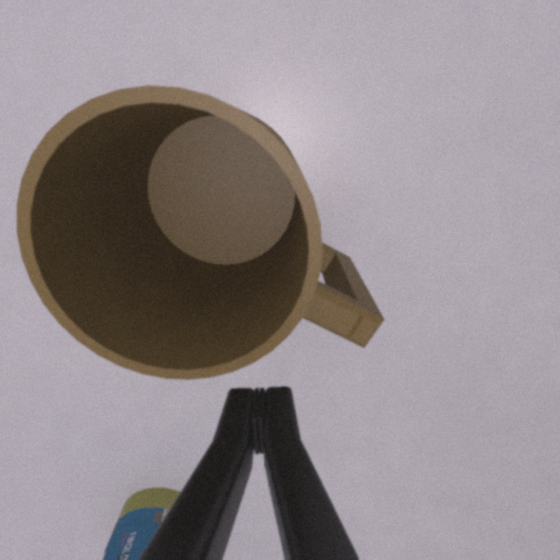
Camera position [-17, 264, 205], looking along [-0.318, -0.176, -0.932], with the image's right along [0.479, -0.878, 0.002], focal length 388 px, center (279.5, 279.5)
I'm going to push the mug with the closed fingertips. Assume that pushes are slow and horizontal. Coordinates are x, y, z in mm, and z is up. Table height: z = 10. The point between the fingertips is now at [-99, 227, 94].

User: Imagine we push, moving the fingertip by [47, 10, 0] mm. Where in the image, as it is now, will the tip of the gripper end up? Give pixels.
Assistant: [301, 282]

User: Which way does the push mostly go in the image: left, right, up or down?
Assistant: up

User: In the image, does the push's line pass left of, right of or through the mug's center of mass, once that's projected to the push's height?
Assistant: Right of it

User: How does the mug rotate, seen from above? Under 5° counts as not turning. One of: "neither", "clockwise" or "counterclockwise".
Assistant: counterclockwise

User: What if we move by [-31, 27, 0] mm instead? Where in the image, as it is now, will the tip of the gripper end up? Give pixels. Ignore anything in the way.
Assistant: [156, 436]

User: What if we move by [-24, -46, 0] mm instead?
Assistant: [337, 493]

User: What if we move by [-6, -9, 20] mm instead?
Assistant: [273, 470]

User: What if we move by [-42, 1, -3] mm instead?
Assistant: [209, 474]

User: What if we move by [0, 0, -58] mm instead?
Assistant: [266, 325]

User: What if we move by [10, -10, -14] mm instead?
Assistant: [298, 371]

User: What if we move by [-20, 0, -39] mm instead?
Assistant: [244, 379]

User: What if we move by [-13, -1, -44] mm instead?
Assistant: [254, 361]
